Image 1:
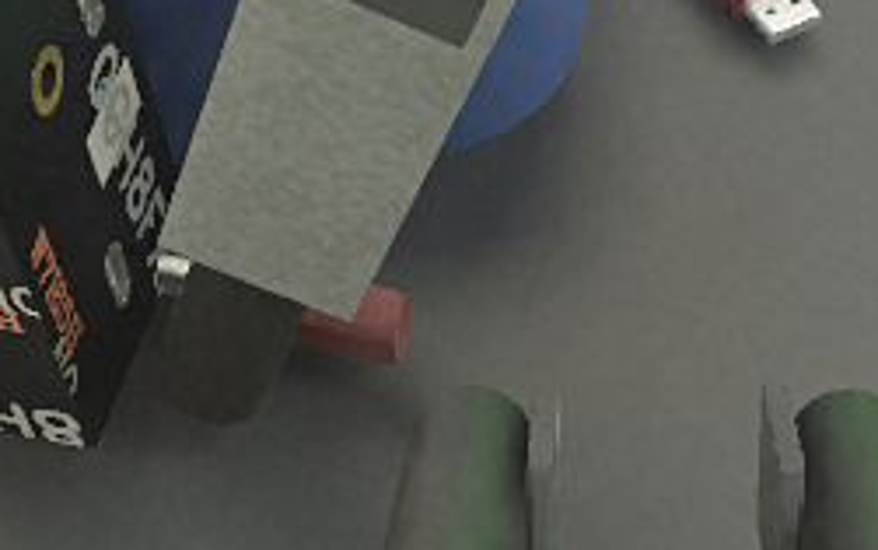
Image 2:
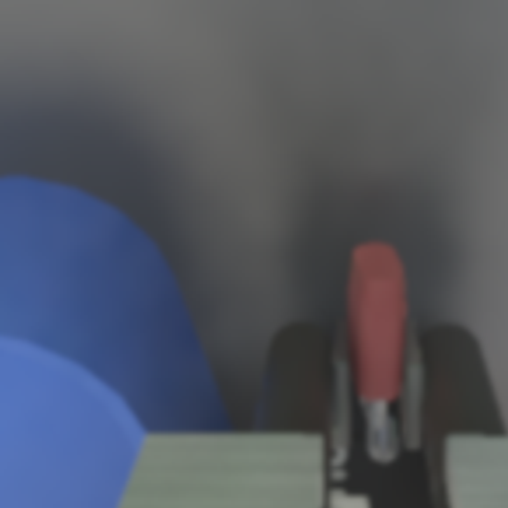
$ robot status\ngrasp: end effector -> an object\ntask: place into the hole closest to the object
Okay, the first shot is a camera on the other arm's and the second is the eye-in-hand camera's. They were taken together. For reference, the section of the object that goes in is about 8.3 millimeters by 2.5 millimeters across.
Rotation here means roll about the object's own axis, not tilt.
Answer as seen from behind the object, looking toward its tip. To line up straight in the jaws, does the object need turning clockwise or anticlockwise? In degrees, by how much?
12° clockwise
